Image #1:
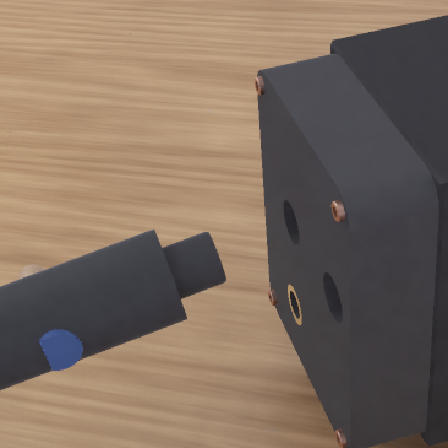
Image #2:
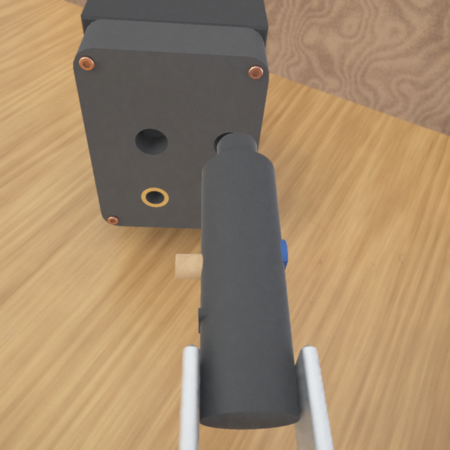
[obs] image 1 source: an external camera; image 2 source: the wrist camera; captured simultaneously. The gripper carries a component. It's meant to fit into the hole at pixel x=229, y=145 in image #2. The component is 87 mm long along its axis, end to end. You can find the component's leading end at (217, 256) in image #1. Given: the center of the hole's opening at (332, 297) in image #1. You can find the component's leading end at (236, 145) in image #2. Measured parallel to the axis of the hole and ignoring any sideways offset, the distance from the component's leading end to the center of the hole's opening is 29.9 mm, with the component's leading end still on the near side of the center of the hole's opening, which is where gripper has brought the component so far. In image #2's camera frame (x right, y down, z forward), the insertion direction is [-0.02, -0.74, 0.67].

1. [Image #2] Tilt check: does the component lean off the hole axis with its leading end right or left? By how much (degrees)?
0°
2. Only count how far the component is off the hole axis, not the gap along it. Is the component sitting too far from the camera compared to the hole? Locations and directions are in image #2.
No
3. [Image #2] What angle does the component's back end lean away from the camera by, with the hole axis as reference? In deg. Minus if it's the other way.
9
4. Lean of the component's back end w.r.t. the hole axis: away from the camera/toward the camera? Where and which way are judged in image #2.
away
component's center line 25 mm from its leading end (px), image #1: (122, 292)
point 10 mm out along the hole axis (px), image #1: (296, 306)
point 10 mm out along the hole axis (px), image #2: (230, 161)
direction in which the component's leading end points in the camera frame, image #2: [-0.02, -0.83, 0.55]
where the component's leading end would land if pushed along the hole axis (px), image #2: (234, 96)
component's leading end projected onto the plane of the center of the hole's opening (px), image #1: (331, 228)
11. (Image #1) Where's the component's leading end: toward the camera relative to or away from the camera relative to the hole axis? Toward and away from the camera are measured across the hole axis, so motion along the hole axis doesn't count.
toward
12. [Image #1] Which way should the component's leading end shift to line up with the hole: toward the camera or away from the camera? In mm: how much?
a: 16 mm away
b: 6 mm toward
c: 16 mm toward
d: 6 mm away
a
